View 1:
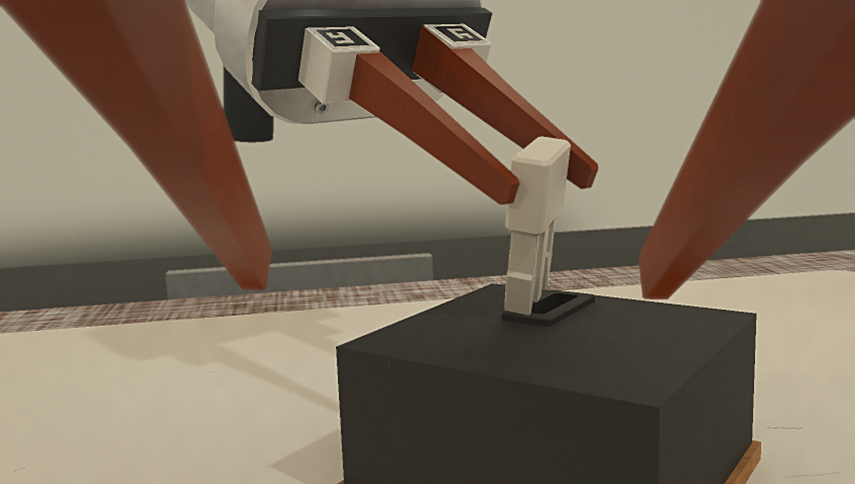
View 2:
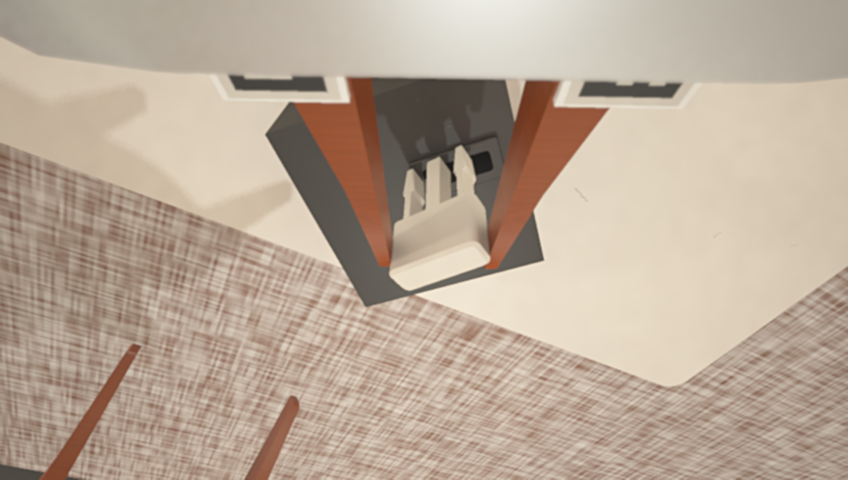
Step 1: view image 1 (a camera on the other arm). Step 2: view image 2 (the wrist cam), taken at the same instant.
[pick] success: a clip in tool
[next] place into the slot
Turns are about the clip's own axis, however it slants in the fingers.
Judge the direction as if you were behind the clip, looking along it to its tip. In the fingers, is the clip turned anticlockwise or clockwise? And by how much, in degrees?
anticlockwise, 32°
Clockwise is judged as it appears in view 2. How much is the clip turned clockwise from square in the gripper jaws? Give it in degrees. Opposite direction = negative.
-32
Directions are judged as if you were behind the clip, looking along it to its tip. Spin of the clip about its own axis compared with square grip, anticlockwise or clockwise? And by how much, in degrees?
anticlockwise, 32°
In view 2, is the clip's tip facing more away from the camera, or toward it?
away
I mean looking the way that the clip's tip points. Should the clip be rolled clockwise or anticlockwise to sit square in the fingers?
clockwise
